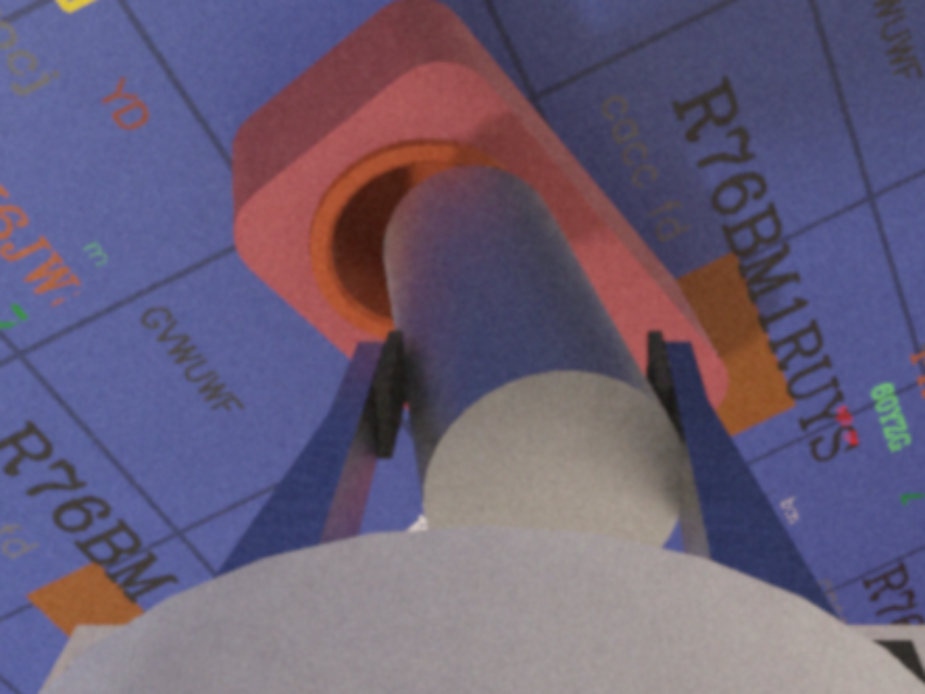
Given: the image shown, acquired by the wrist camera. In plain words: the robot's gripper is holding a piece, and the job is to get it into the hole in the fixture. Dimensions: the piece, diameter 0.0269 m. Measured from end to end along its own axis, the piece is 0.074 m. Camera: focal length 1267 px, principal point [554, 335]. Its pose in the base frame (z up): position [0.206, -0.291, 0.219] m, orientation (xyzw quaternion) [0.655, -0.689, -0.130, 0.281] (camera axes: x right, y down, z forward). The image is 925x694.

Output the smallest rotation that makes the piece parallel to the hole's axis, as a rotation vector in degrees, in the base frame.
[2, -11, 0]
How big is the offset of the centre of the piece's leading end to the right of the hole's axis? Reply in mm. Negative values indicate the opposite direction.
7.2
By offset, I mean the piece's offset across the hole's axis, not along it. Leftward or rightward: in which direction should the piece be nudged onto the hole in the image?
Leftward
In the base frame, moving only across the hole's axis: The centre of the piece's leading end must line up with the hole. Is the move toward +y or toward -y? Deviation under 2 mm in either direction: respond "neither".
+y
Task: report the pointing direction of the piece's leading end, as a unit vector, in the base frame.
[-0.18, -0.04, -0.98]
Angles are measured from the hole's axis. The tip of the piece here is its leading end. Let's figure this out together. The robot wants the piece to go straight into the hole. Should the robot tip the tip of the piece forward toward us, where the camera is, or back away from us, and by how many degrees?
Forward toward us, 11 degrees.
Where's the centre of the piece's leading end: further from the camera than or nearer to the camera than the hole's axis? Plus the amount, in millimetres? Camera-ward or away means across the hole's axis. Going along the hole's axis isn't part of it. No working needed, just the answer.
Nearer, 8.4 mm
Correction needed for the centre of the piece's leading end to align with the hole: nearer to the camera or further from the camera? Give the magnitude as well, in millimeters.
Further, 8.4 mm
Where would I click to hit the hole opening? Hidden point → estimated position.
[424, 248]
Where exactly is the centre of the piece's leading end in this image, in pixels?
[472, 250]
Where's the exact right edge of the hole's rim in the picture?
[512, 222]
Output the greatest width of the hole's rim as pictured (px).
183 px
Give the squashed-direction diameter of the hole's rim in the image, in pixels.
158 px
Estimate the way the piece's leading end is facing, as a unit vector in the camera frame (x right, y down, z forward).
[-0.17, -0.39, 0.90]
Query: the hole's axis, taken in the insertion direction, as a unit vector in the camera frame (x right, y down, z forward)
[-0.22, -0.55, 0.81]
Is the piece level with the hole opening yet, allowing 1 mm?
No
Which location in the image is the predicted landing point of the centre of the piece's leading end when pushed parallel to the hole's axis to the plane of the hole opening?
[453, 194]
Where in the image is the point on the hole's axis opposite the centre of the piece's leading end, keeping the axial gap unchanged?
[440, 307]
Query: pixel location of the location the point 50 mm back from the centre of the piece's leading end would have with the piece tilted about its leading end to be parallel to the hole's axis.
[539, 453]
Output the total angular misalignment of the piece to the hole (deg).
11°
